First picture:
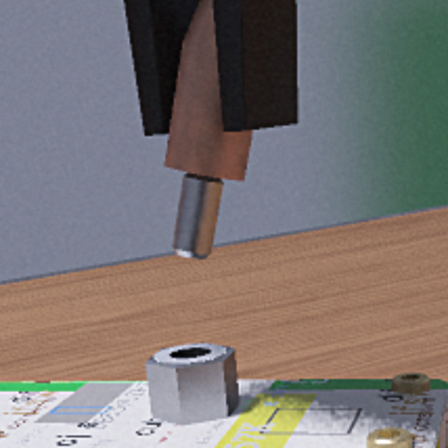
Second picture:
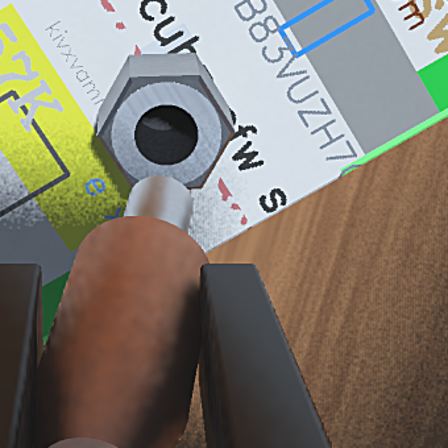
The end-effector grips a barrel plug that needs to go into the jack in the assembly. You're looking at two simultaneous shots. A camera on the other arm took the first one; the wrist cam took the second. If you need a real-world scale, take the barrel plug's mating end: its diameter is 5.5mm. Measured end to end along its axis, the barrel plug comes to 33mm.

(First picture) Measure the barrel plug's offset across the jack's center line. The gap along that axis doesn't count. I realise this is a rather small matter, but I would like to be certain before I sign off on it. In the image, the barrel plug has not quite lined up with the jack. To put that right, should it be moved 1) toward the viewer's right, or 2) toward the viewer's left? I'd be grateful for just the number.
2

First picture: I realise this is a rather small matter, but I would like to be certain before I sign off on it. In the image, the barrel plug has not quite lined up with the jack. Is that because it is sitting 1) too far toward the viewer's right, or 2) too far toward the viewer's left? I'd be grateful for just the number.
1

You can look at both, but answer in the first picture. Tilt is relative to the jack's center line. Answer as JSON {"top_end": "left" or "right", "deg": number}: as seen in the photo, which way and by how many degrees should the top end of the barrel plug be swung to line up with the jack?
{"top_end": "left", "deg": 15}
